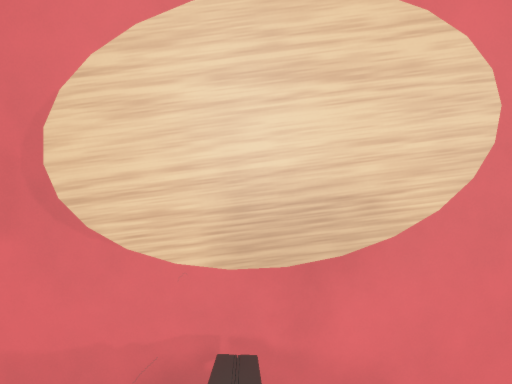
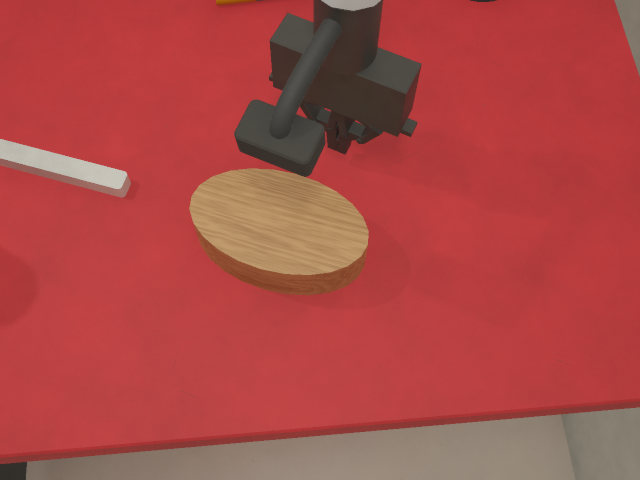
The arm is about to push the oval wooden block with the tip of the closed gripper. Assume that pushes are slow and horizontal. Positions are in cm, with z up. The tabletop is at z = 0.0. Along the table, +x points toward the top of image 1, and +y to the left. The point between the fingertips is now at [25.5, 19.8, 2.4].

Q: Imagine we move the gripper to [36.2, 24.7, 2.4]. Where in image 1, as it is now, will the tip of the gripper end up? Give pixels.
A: [105, 105]

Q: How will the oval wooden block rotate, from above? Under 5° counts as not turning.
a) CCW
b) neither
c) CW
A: c

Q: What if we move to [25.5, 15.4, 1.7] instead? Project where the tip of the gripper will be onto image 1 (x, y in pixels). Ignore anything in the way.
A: [336, 357]
